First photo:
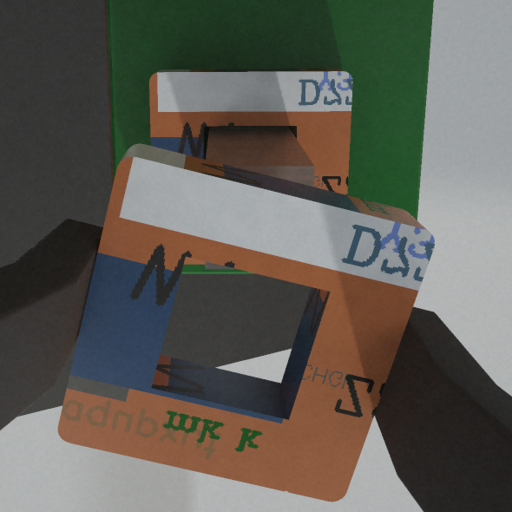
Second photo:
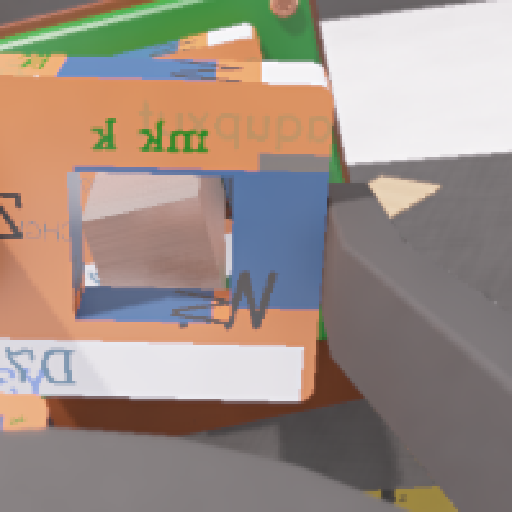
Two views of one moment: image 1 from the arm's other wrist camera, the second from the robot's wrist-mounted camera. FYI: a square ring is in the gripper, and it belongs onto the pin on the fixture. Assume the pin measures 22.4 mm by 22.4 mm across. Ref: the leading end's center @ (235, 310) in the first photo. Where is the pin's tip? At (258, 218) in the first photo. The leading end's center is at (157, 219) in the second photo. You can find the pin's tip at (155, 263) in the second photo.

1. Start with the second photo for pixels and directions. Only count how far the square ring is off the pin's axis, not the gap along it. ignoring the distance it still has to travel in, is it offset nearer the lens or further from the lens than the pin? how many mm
nearer the lens, 14.9 mm
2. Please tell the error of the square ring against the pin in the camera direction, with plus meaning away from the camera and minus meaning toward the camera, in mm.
-14.9 mm
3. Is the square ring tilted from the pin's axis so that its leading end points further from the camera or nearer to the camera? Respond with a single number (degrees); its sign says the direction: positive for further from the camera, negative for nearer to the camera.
0
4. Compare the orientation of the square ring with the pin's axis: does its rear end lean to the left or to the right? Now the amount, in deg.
1° left
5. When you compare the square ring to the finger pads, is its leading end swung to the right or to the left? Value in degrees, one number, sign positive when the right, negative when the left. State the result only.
2
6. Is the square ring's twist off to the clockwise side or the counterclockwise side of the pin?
clockwise
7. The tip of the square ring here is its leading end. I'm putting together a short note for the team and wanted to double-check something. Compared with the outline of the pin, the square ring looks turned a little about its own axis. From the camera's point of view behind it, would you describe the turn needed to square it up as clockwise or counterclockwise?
Counterclockwise
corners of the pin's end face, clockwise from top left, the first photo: (204, 166), (314, 165), (310, 269), (205, 269)
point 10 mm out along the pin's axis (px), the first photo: (261, 232)
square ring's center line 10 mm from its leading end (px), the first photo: (238, 333)
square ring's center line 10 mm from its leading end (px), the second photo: (152, 243)
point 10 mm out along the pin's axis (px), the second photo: (152, 286)
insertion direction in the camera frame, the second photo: [-0.02, -0.46, 0.89]
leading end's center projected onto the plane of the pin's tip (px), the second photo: (161, 189)
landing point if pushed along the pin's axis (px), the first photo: (234, 281)
